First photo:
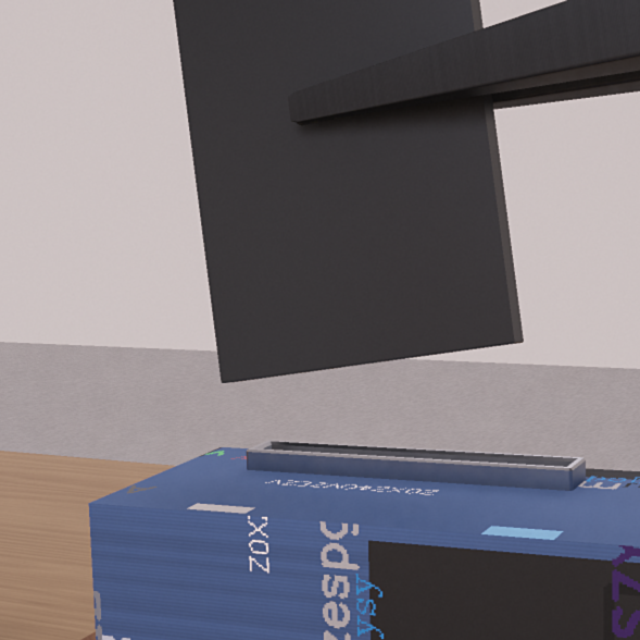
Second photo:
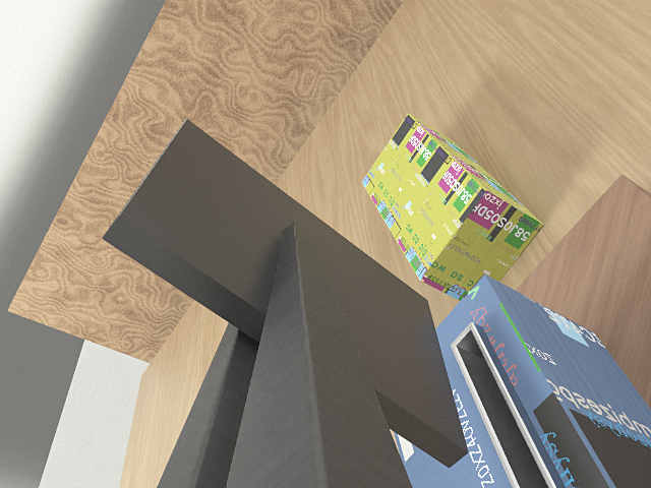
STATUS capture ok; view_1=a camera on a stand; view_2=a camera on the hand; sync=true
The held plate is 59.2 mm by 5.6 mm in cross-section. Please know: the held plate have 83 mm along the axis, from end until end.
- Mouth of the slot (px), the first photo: x=410, y=453
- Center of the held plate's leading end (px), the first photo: x=367, y=363
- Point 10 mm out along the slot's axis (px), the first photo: x=409, y=400
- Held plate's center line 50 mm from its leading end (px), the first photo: x=333, y=99
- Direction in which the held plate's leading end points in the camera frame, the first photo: [0.13, 0.99, -0.01]
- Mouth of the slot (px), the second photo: x=498, y=416
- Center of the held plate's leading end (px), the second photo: x=437, y=371
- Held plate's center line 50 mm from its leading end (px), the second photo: x=276, y=256
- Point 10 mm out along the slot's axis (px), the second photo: x=468, y=403
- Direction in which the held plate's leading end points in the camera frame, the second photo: [0.77, 0.57, 0.29]
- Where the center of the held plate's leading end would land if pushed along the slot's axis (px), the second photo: x=487, y=393
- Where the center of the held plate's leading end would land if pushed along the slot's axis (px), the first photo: x=369, y=451
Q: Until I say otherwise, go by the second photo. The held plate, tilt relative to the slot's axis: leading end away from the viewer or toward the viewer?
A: Toward
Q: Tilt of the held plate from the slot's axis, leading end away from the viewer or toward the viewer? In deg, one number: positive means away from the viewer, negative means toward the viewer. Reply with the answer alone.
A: -4
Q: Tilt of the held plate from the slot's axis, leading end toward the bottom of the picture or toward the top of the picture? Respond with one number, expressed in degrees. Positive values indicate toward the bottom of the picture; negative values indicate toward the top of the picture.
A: 10
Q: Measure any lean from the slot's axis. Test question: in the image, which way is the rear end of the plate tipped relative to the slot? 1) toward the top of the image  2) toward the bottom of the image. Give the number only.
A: 1
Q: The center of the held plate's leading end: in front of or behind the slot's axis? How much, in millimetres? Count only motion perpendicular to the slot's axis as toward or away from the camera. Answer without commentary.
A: Behind, 7 mm
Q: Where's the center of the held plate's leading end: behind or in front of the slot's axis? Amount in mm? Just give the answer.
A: Behind, 7 mm
